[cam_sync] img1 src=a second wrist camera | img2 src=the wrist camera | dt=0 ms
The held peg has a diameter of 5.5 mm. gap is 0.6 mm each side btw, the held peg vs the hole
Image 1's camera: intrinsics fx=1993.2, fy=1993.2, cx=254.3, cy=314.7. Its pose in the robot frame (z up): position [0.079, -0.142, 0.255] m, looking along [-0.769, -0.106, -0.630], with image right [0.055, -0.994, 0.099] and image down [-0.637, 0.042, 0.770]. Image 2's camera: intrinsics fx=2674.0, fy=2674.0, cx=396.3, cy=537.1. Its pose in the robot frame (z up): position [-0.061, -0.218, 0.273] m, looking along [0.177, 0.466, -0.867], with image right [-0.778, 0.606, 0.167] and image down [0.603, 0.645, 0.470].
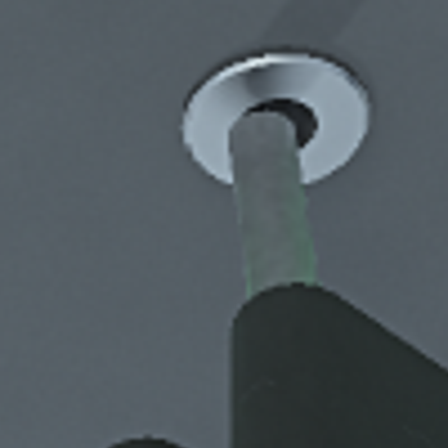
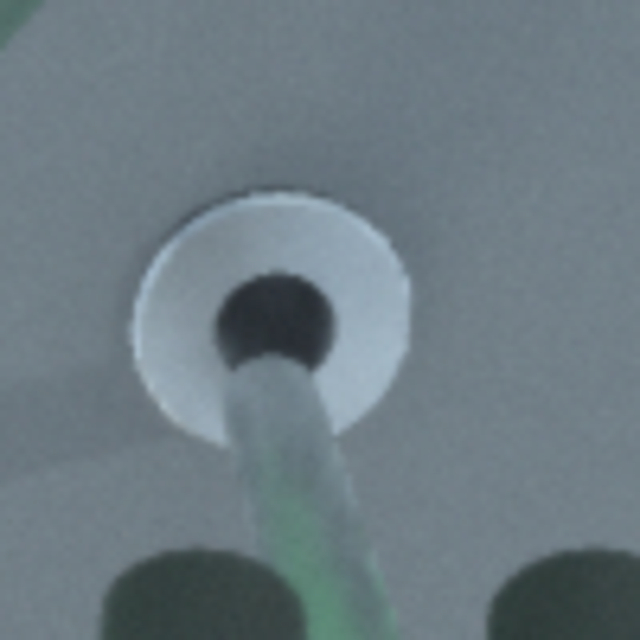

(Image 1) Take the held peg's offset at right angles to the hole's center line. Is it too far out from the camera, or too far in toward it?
Too far in toward the camera, 2.6 mm.

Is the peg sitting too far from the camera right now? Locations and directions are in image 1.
No

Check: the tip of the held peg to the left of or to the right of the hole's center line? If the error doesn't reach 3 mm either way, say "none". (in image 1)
none
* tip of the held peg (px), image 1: (261, 135)
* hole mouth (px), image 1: (277, 128)
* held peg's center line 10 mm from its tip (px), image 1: (274, 228)
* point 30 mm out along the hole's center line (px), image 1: (321, 421)
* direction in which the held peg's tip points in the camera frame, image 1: [-0.10, -0.77, 0.63]
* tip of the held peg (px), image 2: (269, 402)
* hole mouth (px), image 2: (275, 330)
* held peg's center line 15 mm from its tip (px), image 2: (307, 531)
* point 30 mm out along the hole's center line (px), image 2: (360, 599)
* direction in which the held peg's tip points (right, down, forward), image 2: [-0.17, -0.47, 0.87]
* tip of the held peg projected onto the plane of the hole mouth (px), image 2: (262, 378)
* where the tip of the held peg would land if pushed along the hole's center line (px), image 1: (257, 108)
